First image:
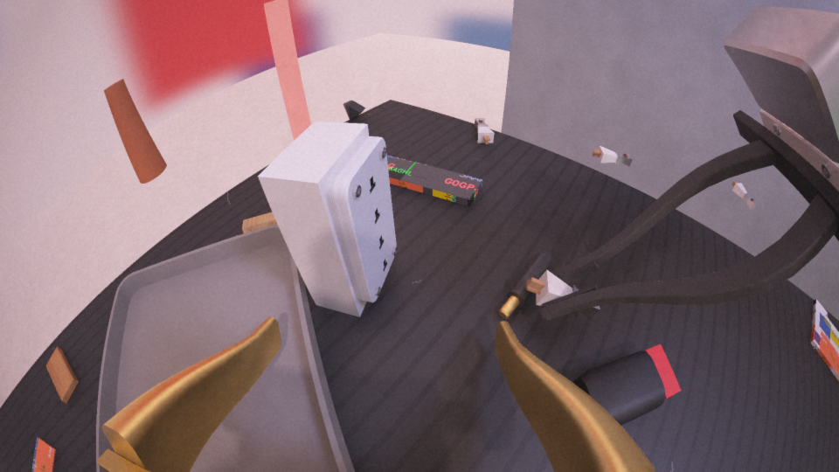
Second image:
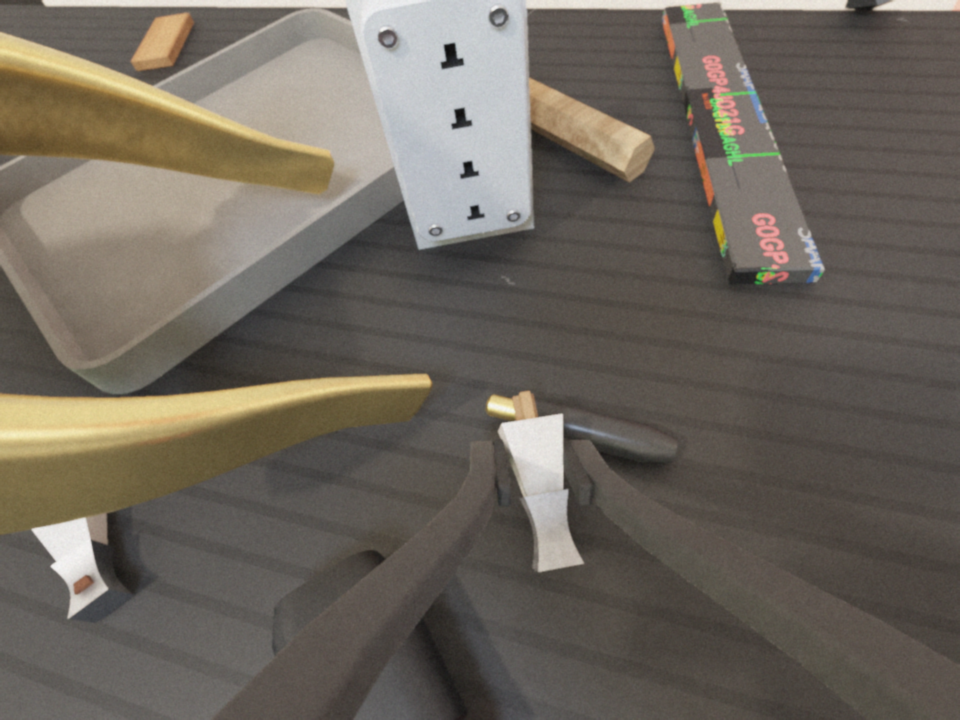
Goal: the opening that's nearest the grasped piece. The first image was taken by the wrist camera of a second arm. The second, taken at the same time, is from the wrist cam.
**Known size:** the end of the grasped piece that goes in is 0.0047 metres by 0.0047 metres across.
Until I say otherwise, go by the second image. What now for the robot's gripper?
Swing the grasped piece's tail end 17° toward the viewer, pivoting on its tip. Turn it 6° anticlockwise, as seen from its tail end. Move the grasped piece 3 mm to the left and 3 mm away from the viewer. Then push it straight in.
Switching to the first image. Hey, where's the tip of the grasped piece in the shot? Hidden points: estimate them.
(529, 282)
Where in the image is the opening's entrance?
(384, 264)
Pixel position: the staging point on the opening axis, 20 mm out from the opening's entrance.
(428, 272)
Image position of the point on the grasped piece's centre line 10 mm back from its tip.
(548, 289)
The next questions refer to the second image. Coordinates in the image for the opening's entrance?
(475, 212)
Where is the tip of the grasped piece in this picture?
(523, 394)
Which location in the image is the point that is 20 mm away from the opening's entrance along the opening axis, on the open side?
(485, 262)
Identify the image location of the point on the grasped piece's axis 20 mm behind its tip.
(541, 486)
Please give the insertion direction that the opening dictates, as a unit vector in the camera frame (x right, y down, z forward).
[-0.14, -0.83, 0.54]
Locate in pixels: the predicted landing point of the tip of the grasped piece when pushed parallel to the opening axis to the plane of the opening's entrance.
(482, 202)
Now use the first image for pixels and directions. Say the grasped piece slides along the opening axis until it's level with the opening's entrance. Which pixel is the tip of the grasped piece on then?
(386, 255)
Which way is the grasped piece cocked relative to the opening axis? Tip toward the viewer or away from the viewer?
Toward
